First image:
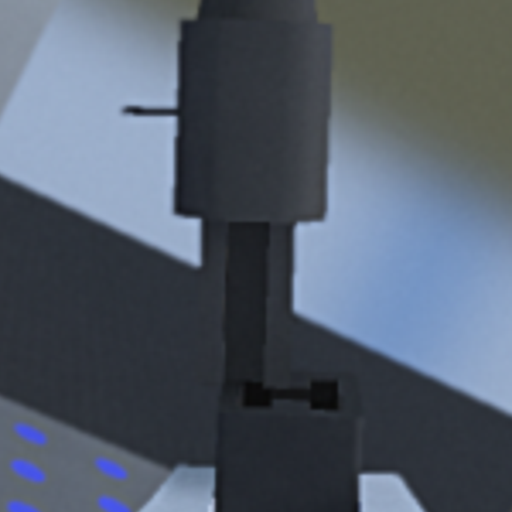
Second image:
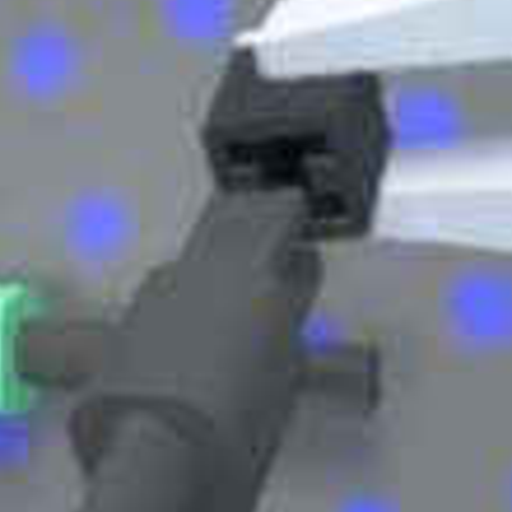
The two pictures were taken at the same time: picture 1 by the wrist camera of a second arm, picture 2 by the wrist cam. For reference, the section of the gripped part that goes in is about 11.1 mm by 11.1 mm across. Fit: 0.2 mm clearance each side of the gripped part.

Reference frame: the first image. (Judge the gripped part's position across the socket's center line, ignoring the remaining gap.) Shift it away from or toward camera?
Toward

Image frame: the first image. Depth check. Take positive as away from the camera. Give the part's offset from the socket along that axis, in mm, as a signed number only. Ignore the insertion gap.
+3

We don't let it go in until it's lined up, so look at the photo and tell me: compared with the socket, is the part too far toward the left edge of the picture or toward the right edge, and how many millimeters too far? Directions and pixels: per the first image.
Toward the left edge, 6 mm

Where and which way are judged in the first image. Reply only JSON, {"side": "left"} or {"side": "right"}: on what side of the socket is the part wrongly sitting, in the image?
{"side": "left"}

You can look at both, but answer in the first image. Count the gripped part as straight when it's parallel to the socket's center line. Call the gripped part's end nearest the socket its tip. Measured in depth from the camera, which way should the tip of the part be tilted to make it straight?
Away from the camera

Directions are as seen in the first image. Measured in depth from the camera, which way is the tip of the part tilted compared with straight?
Toward the camera
